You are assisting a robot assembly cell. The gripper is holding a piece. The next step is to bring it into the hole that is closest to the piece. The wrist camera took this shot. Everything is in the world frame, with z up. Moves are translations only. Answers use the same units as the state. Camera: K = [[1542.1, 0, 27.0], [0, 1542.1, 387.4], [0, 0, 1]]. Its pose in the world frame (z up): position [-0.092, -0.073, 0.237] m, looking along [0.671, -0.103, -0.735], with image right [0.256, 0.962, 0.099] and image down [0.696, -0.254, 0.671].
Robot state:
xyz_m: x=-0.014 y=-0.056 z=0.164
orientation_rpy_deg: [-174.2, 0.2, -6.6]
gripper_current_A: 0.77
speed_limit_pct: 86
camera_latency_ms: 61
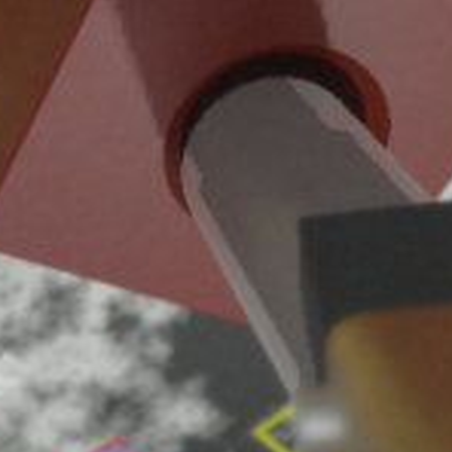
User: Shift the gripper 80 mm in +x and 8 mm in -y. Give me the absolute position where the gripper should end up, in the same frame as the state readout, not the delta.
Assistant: x=0.066 y=-0.064 z=0.164
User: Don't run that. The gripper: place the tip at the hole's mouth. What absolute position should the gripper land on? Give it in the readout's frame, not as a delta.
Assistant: x=-0.014 y=-0.055 z=0.162
